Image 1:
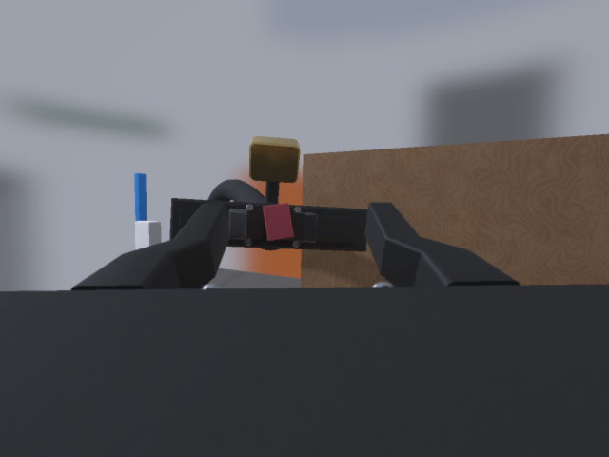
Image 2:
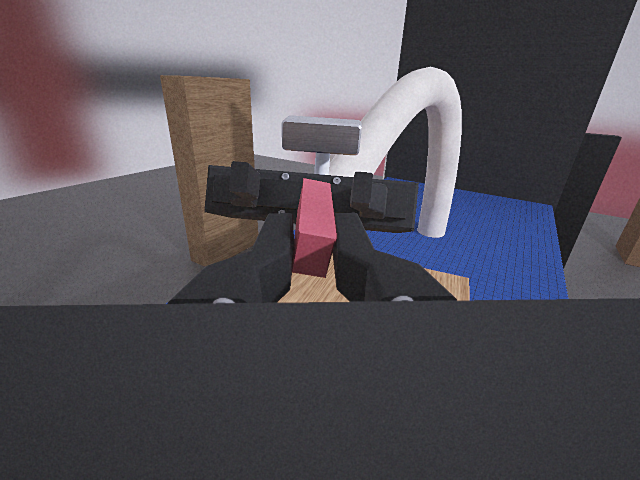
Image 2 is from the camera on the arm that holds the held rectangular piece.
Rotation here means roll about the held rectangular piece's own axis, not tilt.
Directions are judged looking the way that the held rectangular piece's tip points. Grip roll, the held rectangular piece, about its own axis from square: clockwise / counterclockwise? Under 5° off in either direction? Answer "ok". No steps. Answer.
Clockwise

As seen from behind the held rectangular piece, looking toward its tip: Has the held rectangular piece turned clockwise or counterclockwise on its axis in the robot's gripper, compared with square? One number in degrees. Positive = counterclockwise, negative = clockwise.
-11.7

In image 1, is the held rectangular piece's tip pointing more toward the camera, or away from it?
Toward

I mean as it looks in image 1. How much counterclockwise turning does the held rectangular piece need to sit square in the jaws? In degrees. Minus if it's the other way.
-11.7

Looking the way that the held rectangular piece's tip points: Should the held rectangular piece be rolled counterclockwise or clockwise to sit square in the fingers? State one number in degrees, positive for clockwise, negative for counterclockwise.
-11.7
